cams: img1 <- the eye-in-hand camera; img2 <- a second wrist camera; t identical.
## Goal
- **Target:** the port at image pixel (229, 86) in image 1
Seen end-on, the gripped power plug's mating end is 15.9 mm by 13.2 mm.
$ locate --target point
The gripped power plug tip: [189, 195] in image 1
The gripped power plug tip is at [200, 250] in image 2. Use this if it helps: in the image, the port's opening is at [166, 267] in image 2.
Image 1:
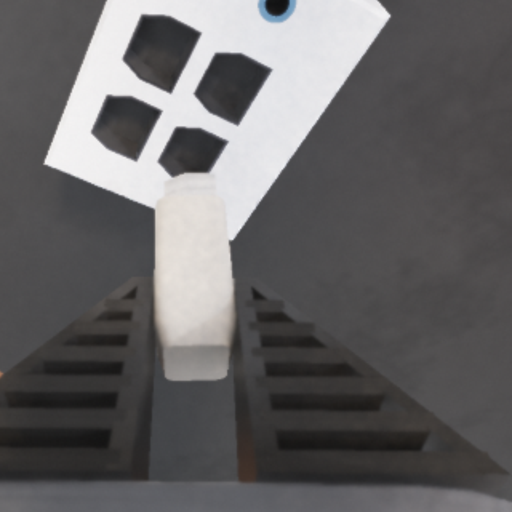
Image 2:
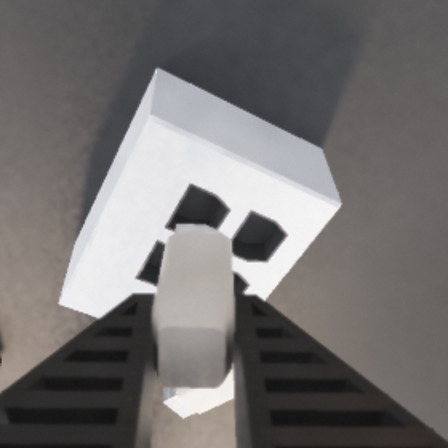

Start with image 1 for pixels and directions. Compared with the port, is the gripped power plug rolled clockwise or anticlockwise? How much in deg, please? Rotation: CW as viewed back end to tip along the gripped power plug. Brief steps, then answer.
Across its tip, its midline runs from [164, 195] to [213, 194]
Matched to the port, that would run from [166, 187] to [210, 202]
So it's rolled about 27° anticlockwise
So: 27 degrees anticlockwise

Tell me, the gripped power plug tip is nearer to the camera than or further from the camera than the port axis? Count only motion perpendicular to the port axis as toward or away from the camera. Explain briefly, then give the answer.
Image 1: tip at [189, 195], port at [229, 86]
Image 2: tip at [200, 250], port at [166, 267]
Let g be the gap along the axis, d the offset away from image 1's camera, and s the offset to the right in image 1
s ≈ -11.9 mm
In image 1 it looks 26.2 mm out along the axis: 0.39 g + 0.91 d + 0.09 s = 26.2
In image 2 it looks -5.6 mm out along the axis: 0.64 g - 0.76 d + 0.1 s = -5.6
Solving: g = 19.0 mm, d = 21.8 mm
So: Further

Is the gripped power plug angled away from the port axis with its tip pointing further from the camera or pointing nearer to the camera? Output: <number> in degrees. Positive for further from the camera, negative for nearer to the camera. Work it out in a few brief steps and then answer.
If it were straight, the gripped power plug would be seen about 34° from end-on
It's seen about 45° from end-on
Its back end leans 45 - 34 = 11° further from the camera, so its tip points nearer to the camera
So: -11
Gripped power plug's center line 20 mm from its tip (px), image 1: [191, 253]
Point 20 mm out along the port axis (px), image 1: [233, 120]
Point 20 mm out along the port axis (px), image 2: [164, 309]
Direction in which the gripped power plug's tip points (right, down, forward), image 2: [0.05, -0.47, 0.88]
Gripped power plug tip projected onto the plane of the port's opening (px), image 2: [199, 212]
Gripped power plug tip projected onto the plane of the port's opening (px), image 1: [189, 159]
